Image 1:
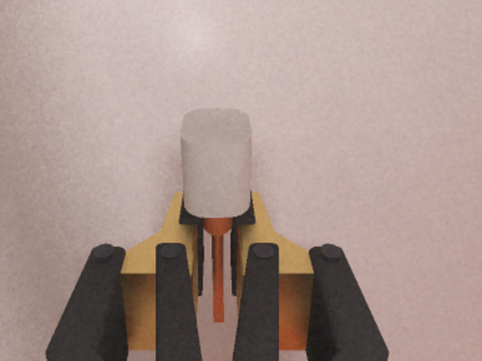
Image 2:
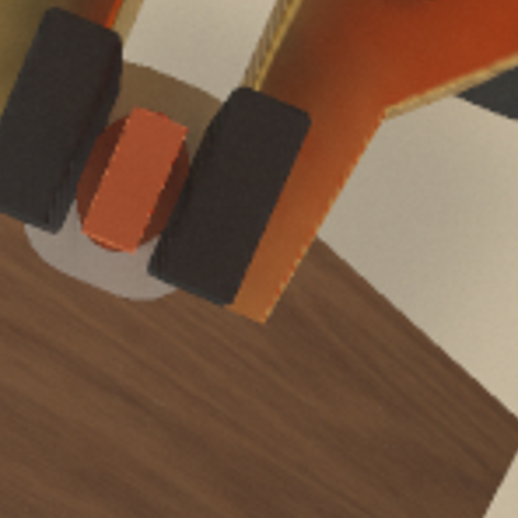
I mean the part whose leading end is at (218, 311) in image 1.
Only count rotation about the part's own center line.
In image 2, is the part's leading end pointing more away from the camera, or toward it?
toward

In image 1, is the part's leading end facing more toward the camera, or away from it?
away
